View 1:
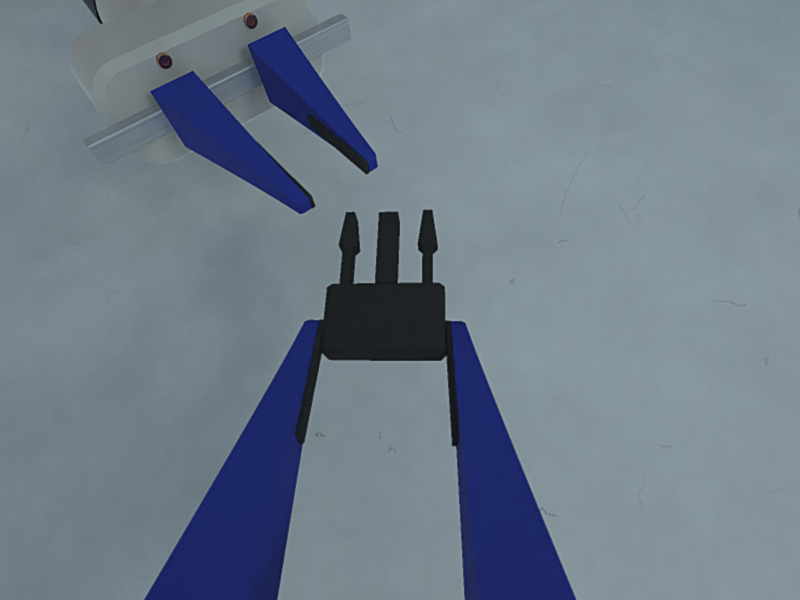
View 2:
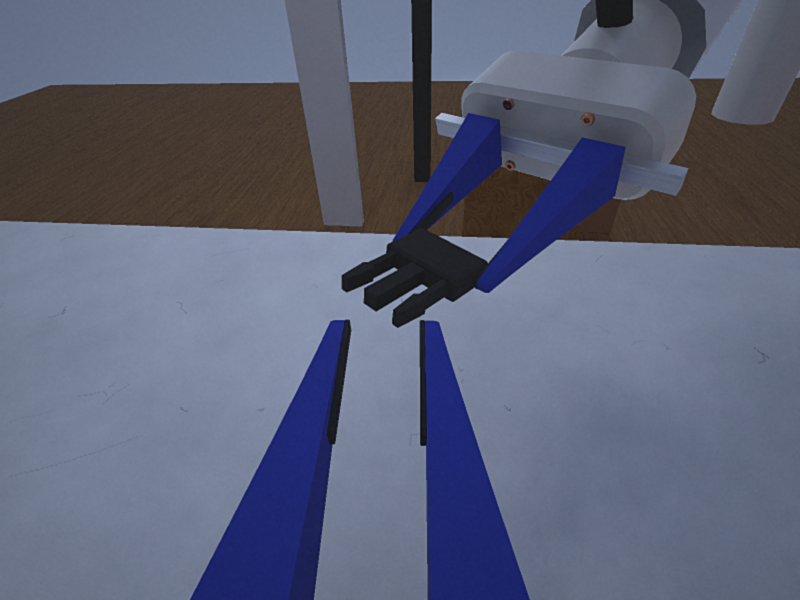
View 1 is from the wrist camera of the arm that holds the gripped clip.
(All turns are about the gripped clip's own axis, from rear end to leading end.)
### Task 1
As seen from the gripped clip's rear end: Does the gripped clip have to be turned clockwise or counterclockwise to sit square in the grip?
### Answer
Clockwise
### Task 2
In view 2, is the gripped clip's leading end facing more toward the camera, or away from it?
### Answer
Toward
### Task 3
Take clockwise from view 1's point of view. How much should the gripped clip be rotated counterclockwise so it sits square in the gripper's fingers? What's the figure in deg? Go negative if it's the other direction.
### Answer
-4.0
